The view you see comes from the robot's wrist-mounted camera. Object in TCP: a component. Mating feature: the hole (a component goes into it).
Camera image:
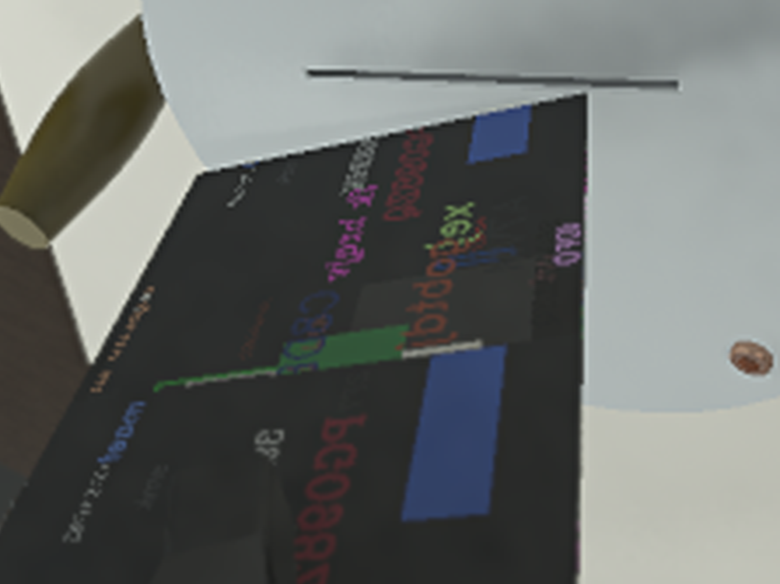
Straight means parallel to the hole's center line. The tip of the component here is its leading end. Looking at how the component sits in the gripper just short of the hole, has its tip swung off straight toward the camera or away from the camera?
Its tip has swung 22° away from the camera.
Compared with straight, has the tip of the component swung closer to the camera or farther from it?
farther
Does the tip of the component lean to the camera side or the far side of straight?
It leans to the far side, by 22°.
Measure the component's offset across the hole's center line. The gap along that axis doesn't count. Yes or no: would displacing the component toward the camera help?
Yes
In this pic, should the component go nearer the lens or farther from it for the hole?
Nearer
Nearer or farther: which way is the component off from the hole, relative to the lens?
Farther
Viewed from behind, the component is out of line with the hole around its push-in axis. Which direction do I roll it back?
Clockwise
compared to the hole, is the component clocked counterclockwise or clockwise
counterclockwise
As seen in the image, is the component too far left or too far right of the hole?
Too far left
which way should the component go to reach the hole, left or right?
right
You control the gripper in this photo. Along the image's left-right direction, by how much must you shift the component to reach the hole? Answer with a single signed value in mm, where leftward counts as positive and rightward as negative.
-5.9 mm
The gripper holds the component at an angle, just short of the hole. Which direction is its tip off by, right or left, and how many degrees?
Left, 9 degrees
